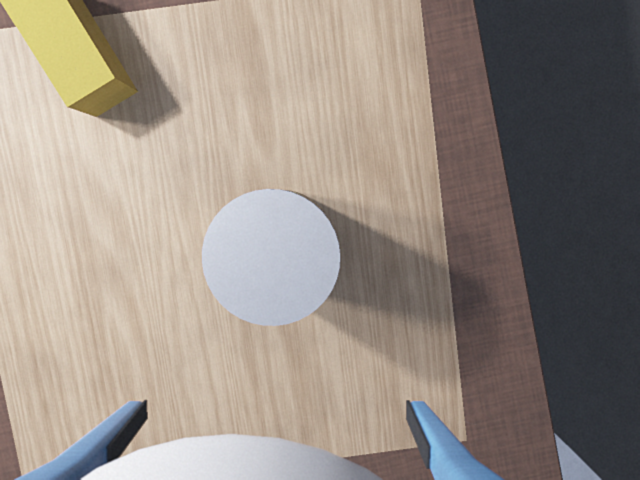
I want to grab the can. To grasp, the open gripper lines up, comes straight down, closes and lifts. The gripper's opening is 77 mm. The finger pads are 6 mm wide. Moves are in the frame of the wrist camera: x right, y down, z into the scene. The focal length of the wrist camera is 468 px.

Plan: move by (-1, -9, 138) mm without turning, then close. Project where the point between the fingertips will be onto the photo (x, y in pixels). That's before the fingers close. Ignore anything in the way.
(297, 310)

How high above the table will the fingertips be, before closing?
87 mm

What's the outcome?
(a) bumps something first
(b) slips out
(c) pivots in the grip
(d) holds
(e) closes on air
b
